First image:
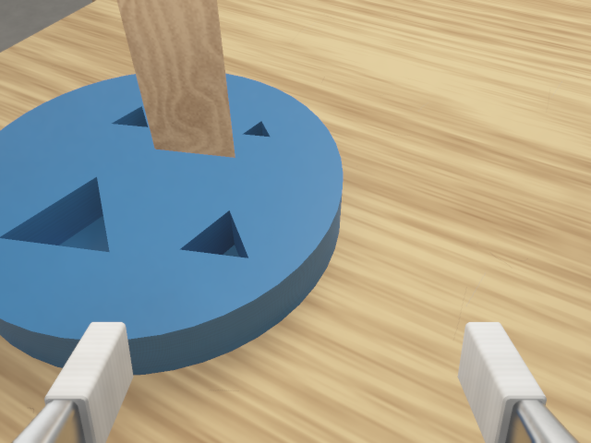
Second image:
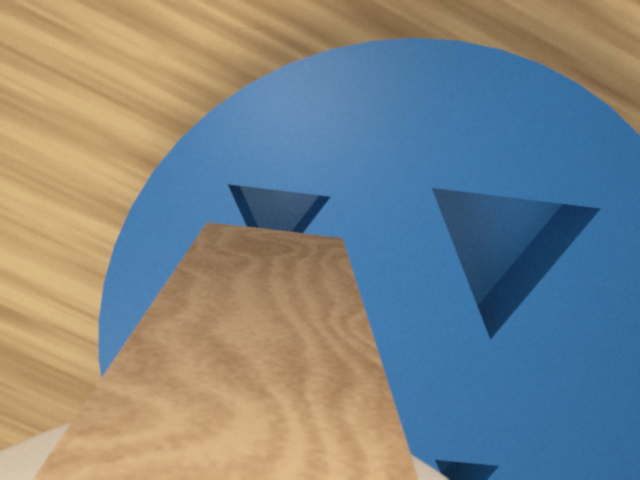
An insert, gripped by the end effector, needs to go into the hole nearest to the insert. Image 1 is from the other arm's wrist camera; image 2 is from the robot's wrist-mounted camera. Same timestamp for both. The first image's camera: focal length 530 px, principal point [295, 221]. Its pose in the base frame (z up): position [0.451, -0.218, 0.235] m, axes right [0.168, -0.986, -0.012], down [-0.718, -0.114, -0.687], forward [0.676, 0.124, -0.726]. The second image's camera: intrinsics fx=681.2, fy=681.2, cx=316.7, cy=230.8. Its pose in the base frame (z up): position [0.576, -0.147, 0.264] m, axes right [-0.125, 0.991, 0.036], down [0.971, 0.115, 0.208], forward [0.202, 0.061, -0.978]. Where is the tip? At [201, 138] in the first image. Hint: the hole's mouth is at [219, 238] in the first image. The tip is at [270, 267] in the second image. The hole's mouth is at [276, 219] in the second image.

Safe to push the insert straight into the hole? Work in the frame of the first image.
Yes. It's lined up and straight, so push it straight in.
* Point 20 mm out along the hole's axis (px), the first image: [214, 211]
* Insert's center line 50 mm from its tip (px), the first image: [182, 26]
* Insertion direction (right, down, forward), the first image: [0.01, 0.69, 0.73]
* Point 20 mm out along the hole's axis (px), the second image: [274, 231]
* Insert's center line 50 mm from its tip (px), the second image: [260, 337]
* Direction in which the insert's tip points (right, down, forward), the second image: [-0.03, -0.20, 0.98]
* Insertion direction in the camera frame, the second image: [-0.04, -0.21, 0.98]
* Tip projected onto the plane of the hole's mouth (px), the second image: [276, 219]
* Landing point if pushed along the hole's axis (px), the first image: [219, 238]
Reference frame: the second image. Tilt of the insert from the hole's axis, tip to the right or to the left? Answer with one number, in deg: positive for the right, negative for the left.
0
